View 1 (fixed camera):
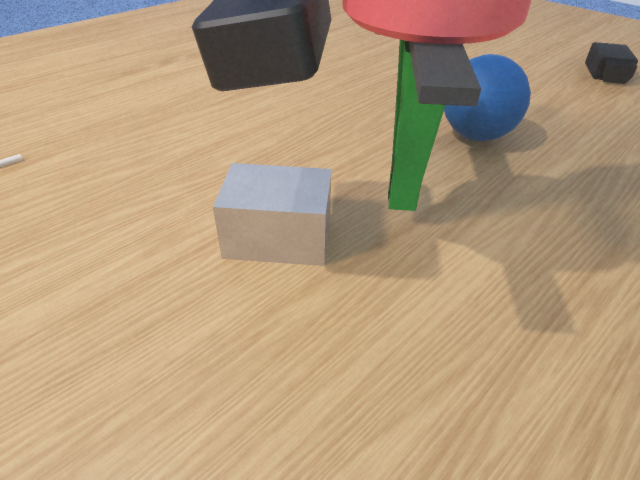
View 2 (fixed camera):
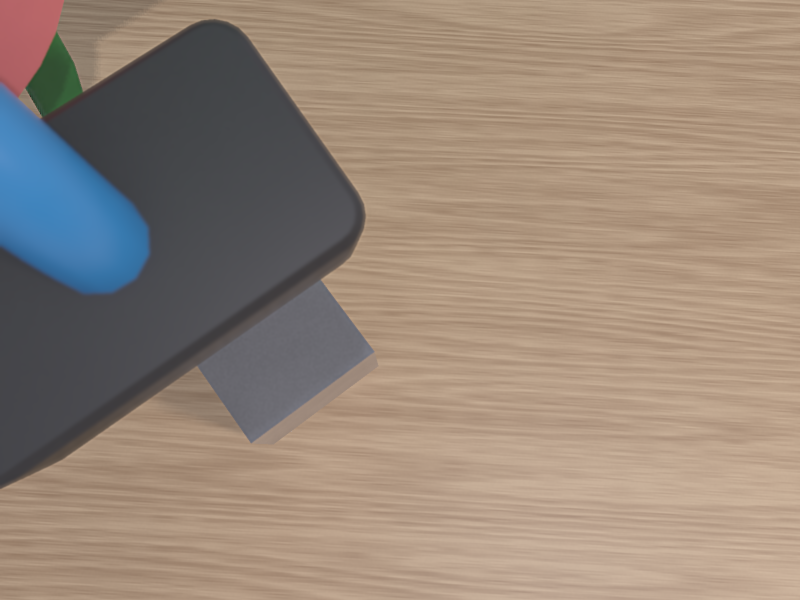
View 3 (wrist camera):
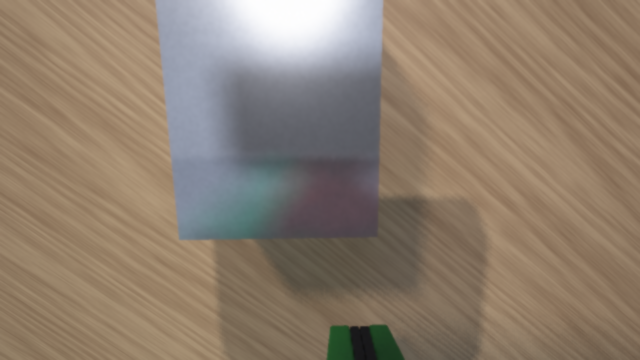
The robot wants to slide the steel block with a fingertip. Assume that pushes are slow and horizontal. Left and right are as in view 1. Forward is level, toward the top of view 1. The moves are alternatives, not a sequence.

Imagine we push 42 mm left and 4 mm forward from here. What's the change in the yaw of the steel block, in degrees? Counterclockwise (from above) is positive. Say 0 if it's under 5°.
9

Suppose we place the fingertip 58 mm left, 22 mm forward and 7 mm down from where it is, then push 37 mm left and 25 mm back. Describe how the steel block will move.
It slides, and turns counterclockwise by about 30° (seen from above).

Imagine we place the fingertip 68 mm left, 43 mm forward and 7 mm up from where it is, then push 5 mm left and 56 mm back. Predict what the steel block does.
It slides, and turns counterclockwise by about 30° (seen from above).

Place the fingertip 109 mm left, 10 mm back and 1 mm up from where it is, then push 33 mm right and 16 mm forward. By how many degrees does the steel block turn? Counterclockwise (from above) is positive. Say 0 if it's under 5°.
-20

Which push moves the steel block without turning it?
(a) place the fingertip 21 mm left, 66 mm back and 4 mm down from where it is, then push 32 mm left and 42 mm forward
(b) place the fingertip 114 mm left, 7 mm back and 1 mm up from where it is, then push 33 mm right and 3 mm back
(b)

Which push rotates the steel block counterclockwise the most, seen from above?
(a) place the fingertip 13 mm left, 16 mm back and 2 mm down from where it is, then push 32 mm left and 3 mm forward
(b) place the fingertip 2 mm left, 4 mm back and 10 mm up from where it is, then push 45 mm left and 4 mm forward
(b)

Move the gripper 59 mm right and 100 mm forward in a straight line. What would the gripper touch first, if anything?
The ball

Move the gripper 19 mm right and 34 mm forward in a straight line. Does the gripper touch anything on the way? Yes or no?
No

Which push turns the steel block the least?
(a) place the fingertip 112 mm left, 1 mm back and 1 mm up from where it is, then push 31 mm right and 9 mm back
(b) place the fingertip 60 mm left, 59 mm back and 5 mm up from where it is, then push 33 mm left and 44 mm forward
(a)

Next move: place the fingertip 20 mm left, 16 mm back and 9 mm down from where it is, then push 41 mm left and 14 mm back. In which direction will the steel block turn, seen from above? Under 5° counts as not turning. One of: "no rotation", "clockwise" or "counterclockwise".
clockwise

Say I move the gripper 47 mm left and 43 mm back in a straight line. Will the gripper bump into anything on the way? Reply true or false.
true

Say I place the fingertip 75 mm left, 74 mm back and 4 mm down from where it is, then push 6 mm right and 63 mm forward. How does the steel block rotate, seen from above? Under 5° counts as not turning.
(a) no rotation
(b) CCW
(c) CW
c
